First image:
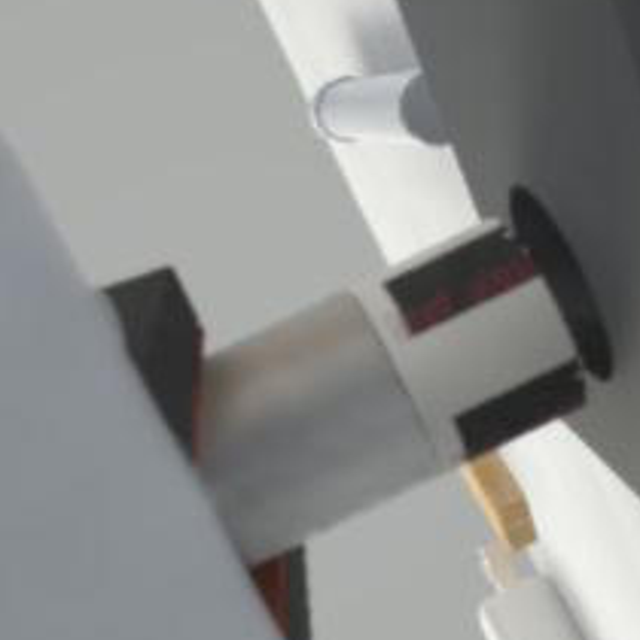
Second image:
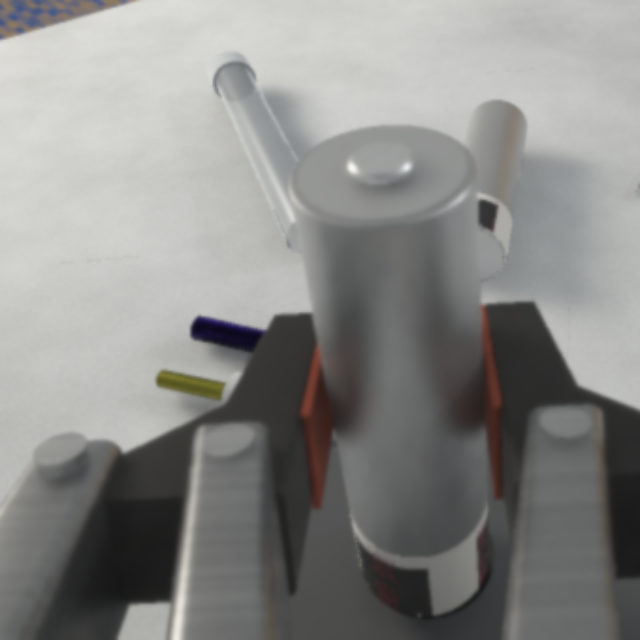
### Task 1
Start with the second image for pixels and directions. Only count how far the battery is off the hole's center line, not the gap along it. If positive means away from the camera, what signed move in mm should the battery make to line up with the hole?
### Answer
+2 mm
